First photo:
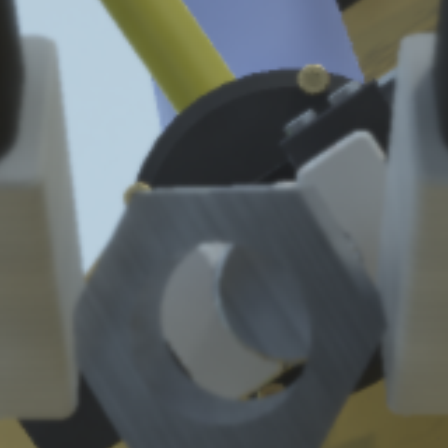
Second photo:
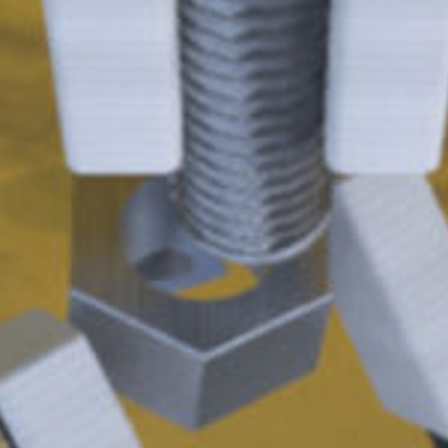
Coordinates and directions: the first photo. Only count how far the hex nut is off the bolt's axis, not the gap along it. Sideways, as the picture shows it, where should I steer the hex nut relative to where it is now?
Further right

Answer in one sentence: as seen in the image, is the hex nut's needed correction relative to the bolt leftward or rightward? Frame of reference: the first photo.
Its needed correction is rightward.

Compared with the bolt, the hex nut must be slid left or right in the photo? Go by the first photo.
Right

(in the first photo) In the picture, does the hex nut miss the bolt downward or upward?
It misses downward in the picture.

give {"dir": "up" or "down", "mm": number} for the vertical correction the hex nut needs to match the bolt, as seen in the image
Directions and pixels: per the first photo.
{"dir": "up", "mm": 3}

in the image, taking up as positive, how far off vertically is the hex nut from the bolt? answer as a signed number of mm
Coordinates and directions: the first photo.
-3 mm

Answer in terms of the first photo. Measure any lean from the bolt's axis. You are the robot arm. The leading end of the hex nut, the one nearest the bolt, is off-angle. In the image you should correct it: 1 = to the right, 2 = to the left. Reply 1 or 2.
2

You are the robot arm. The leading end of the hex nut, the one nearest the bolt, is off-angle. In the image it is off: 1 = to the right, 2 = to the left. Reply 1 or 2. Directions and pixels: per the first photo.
1
